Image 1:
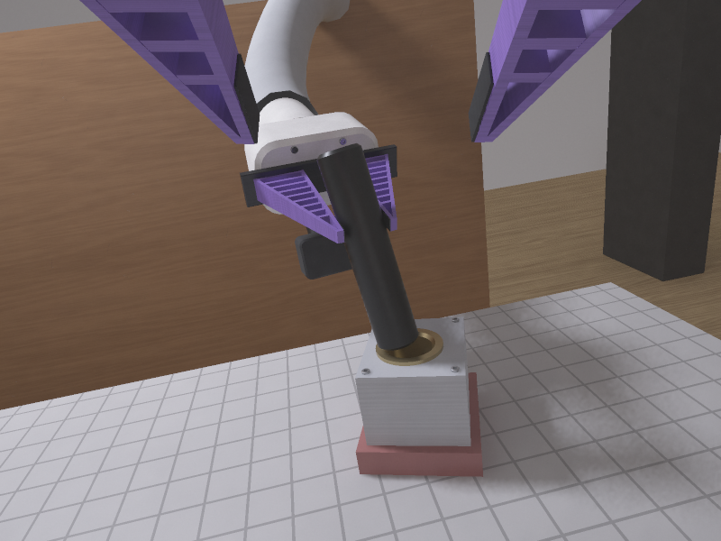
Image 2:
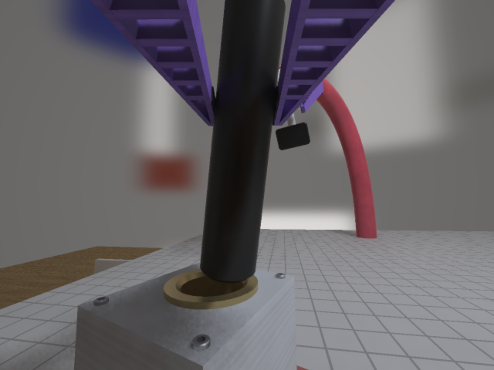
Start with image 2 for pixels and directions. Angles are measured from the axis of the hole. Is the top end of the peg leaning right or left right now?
Right
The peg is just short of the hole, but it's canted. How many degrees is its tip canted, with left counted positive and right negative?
+5.5°
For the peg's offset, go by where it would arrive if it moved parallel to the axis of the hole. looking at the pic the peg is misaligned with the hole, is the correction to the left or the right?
to the left
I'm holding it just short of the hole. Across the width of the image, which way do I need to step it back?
To the left.
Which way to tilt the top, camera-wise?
Away from the camera.
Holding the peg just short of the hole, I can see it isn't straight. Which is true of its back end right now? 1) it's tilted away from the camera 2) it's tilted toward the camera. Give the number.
2
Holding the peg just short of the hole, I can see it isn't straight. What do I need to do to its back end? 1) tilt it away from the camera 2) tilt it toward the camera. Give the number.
1
